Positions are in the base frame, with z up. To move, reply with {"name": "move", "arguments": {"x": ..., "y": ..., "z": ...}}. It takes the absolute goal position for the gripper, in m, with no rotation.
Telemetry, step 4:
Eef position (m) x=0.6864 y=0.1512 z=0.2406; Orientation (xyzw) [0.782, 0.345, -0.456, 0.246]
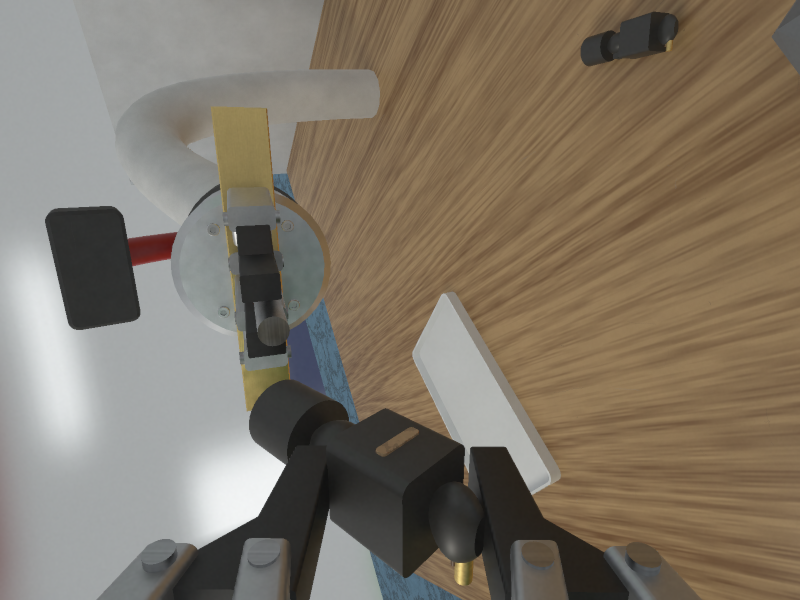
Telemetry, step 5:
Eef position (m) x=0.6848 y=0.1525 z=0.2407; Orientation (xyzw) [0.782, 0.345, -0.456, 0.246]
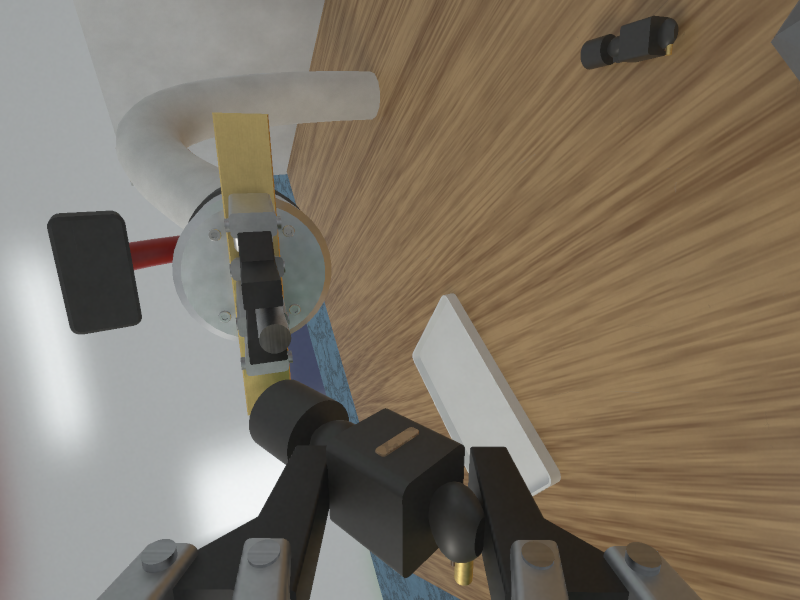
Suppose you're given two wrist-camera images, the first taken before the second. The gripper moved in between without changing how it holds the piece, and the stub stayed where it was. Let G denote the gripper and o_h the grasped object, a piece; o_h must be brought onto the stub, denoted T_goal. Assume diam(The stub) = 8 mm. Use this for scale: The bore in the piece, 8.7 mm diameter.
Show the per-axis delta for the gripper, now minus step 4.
x=-0.0016 y=0.0013 z=0.0001
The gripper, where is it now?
x=0.6848 y=0.1525 z=0.2407
